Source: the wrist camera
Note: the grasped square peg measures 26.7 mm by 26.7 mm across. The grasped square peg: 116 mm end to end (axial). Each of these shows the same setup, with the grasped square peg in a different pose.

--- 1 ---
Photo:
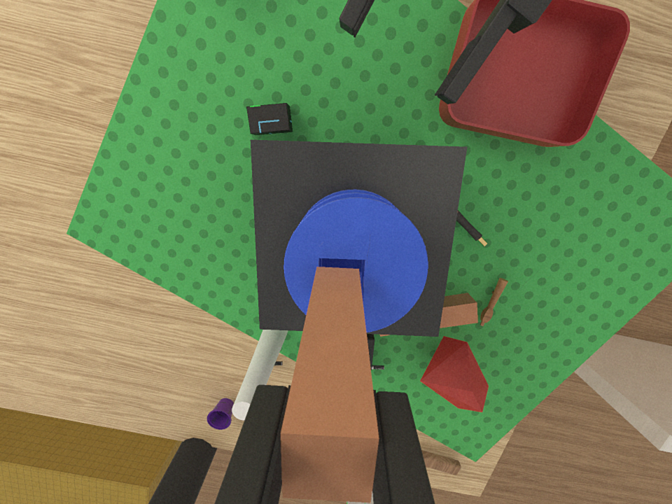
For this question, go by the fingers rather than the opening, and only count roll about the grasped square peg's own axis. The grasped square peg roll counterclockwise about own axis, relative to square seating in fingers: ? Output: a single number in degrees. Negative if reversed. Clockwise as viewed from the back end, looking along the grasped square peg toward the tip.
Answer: 0

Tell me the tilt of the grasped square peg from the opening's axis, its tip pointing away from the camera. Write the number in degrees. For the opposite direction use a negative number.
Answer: -3

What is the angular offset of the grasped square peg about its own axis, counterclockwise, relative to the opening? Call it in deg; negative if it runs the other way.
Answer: -1
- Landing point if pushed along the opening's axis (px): (337,283)

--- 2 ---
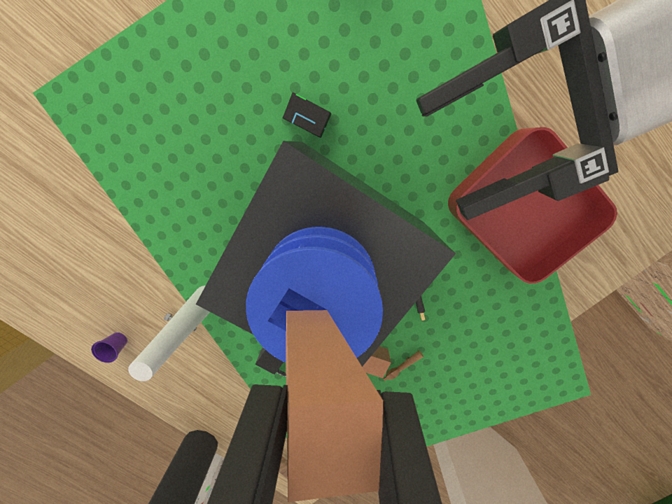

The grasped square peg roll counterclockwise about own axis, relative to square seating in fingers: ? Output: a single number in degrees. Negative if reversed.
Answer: 2

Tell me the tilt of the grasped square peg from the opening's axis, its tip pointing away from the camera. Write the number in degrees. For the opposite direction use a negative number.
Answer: 20

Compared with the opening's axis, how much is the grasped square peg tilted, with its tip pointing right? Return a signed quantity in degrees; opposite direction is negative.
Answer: -7

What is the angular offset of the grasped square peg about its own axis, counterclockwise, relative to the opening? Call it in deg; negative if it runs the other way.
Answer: 30
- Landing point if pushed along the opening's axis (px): (308,321)

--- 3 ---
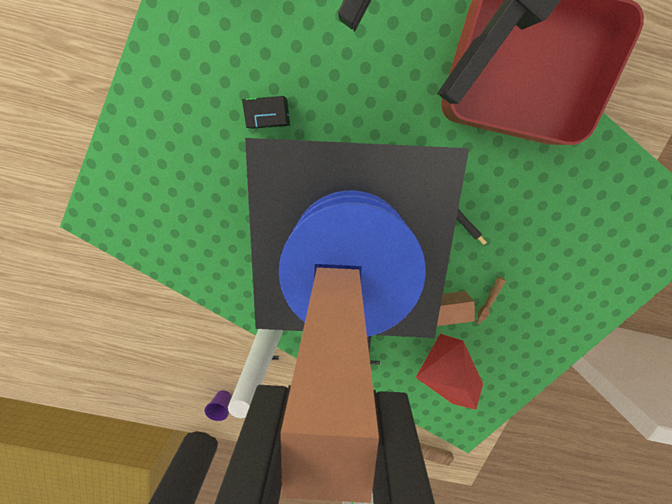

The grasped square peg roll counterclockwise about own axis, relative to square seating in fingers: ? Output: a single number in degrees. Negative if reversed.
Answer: 0

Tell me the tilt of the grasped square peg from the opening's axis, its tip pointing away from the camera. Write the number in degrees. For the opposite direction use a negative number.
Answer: 0

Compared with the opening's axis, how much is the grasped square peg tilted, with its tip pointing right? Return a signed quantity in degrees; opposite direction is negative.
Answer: 0

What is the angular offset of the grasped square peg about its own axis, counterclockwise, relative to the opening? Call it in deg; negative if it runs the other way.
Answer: 0
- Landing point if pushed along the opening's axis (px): (337,286)

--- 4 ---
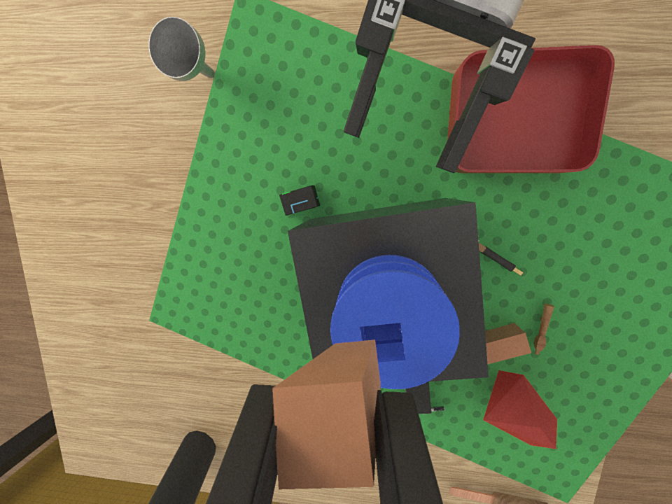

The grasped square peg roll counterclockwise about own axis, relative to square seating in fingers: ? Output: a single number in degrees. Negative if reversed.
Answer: 9

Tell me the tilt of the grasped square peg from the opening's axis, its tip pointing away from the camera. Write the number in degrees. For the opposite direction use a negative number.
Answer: 22

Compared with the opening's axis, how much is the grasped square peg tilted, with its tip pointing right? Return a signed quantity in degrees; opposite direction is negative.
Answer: 3

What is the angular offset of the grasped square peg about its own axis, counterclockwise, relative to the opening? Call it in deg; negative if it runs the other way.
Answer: 0
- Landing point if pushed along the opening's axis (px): (359,339)

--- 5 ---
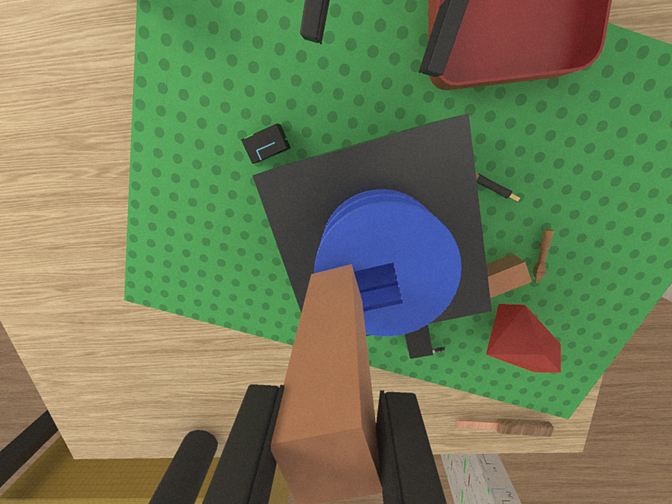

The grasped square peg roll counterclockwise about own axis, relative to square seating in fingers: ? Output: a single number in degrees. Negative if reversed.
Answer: 18

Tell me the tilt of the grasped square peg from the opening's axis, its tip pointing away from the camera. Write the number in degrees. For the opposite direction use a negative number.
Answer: 0

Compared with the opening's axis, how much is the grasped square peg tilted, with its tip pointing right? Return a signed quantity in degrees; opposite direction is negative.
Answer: -1

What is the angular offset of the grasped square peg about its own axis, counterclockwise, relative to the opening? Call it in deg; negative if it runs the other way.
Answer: 0
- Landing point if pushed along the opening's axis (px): (337,284)

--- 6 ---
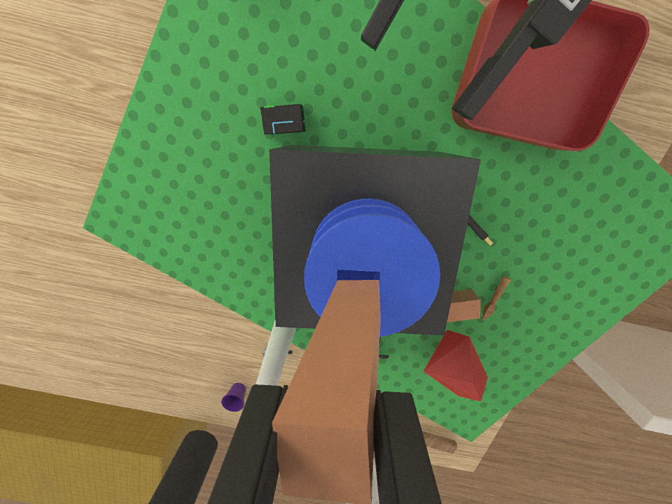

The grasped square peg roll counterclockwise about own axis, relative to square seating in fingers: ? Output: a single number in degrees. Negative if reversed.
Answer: 7

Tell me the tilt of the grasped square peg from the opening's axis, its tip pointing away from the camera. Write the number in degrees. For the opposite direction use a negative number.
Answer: 7

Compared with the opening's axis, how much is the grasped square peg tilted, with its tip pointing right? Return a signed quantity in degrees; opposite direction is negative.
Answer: 7

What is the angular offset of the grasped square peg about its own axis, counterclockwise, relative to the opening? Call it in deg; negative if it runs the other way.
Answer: 7
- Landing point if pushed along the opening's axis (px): (358,287)

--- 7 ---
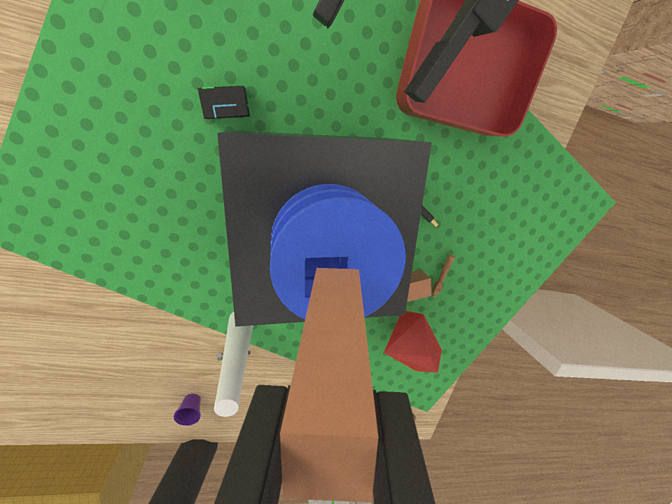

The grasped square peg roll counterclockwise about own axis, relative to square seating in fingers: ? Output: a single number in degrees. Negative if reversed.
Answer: 1

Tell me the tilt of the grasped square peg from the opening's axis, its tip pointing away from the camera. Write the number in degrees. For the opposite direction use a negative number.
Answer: 6

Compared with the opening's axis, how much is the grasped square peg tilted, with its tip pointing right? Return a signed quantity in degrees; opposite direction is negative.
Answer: 11

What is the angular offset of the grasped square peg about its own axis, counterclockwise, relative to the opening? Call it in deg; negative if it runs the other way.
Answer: 1
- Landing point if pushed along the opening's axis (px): (333,277)

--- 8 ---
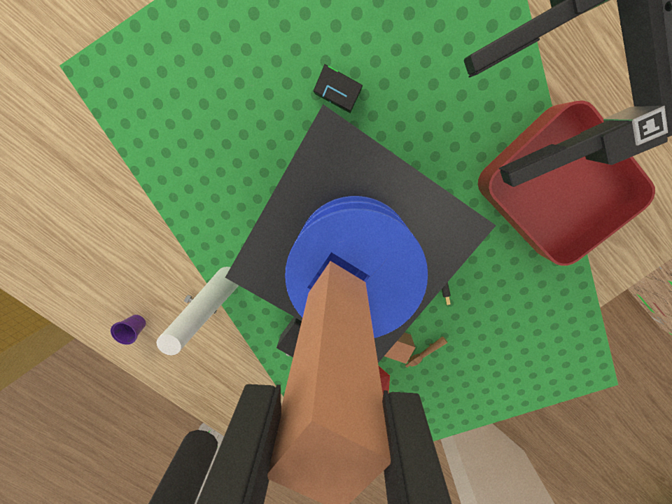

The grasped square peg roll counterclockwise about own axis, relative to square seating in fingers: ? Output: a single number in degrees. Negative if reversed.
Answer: -30

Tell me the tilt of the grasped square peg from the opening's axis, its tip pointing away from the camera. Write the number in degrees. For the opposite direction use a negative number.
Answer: 0

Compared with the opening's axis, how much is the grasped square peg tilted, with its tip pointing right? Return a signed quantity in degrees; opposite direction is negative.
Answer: -1

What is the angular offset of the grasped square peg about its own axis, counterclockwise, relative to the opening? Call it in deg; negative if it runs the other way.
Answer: 0
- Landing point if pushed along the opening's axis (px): (337,283)
